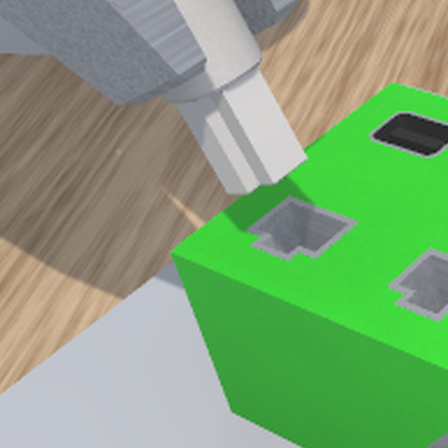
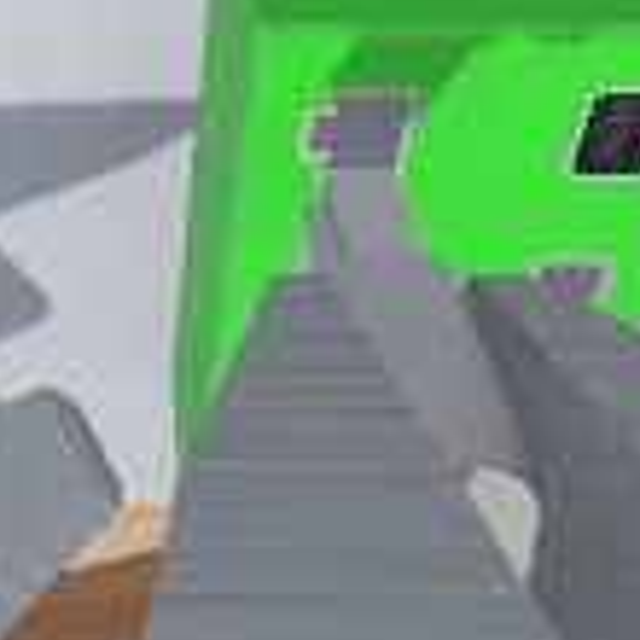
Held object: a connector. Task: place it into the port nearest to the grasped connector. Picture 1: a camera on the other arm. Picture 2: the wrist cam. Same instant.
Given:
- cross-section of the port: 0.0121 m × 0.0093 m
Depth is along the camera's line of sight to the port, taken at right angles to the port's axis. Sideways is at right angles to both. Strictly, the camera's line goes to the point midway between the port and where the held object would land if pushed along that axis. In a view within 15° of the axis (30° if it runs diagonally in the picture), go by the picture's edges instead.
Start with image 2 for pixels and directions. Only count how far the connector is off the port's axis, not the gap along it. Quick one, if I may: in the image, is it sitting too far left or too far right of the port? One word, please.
left
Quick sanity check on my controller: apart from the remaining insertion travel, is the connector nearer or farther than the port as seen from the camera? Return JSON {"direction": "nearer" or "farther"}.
{"direction": "nearer"}
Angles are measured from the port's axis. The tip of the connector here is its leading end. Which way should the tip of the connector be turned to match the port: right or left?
Right
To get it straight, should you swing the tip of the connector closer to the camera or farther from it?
closer
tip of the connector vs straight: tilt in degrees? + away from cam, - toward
+19°
